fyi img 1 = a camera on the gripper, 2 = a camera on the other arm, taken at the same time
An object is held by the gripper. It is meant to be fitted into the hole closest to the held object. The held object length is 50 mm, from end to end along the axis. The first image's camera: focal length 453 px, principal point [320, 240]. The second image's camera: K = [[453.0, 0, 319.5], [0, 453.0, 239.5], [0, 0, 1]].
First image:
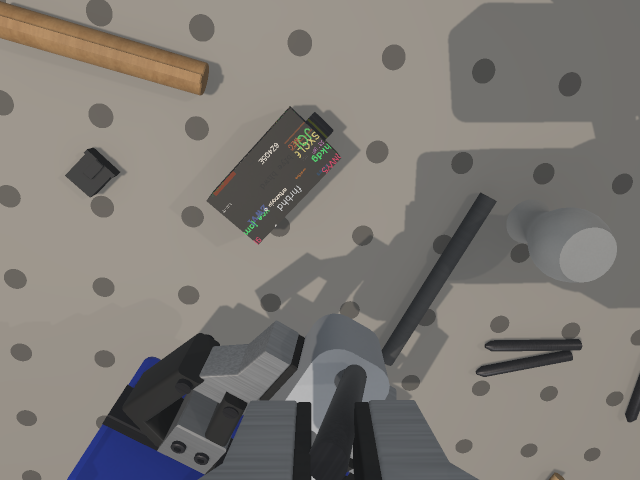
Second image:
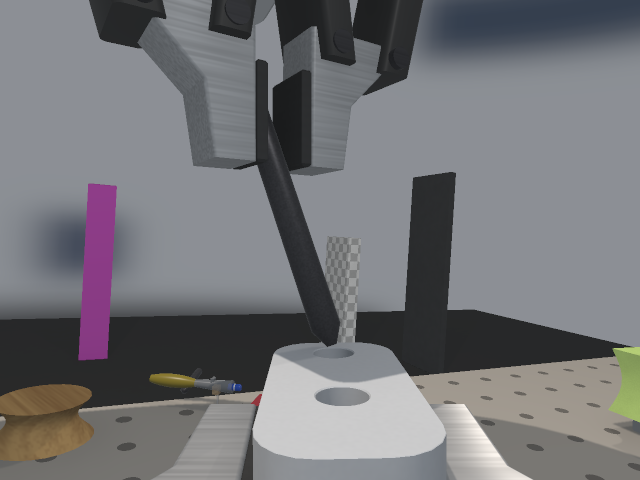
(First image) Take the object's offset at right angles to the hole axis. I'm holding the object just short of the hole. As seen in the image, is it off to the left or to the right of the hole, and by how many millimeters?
To the right, 2.0 mm
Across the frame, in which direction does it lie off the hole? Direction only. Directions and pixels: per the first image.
right
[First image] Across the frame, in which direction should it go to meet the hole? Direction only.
left
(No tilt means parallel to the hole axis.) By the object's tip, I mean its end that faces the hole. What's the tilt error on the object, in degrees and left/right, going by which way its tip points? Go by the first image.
7° right
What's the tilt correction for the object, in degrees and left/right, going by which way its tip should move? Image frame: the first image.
7° left
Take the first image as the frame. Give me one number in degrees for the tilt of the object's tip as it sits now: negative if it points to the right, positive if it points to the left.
-7°
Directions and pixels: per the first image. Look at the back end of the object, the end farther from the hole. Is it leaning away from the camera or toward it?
Toward it
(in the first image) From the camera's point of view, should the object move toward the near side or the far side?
Toward the far side.
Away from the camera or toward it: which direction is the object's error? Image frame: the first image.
Toward the camera.
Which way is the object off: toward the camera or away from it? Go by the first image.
Toward the camera, 2.6 mm.
